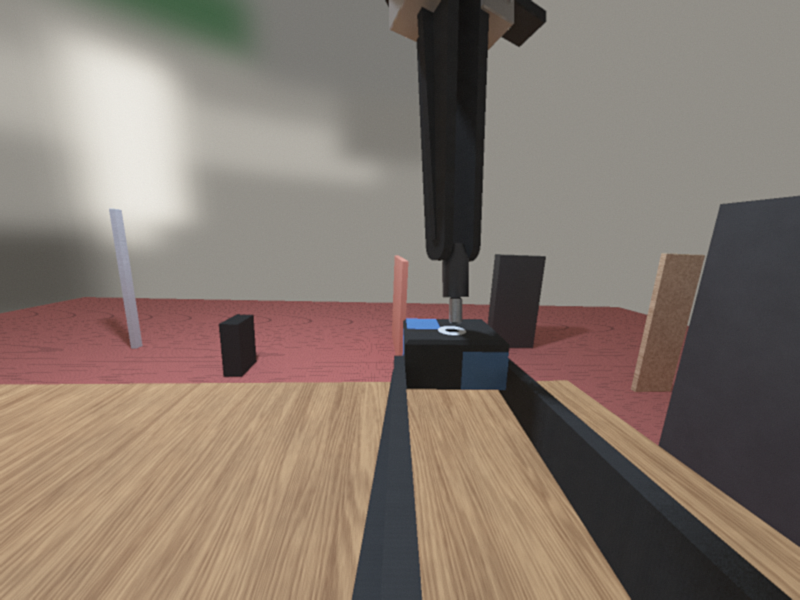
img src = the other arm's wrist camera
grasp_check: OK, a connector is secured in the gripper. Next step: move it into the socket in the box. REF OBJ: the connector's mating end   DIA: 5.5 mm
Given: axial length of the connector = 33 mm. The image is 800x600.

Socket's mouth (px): (451, 330)
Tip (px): (455, 323)
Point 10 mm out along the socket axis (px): (453, 307)
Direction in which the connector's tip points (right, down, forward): [0.01, 1.00, 0.01]
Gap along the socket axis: 3 mm
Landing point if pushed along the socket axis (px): (455, 329)
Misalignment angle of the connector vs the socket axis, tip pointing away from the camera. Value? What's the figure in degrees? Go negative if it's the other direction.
-10
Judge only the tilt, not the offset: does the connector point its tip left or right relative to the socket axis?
Right
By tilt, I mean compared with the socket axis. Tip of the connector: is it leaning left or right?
Right.
